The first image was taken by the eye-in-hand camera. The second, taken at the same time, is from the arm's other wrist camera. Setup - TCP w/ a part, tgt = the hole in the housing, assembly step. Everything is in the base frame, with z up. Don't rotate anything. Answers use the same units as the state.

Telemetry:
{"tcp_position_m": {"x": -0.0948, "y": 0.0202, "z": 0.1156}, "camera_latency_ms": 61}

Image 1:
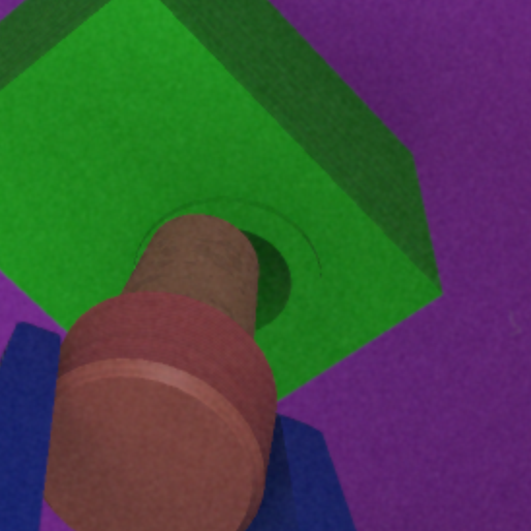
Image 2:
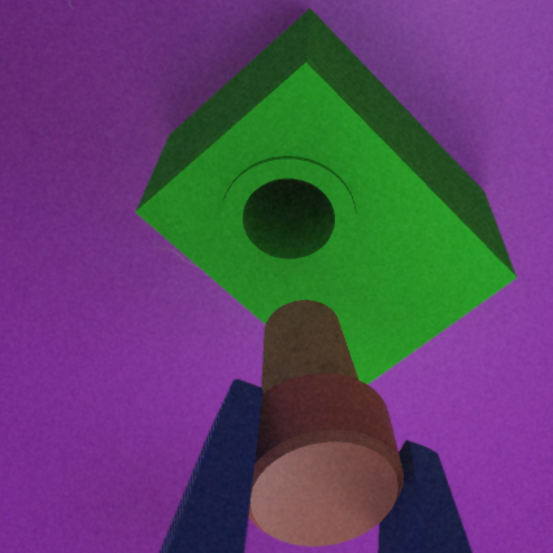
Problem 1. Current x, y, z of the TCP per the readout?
{"x": -0.0948, "y": 0.0202, "z": 0.1156}
